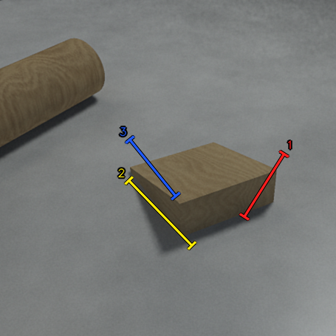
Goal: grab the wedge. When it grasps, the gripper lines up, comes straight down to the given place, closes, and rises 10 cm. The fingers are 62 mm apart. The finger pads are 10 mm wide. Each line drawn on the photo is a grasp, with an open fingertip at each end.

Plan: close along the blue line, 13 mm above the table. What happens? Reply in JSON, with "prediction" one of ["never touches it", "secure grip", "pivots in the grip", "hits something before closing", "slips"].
{"prediction": "hits something before closing"}
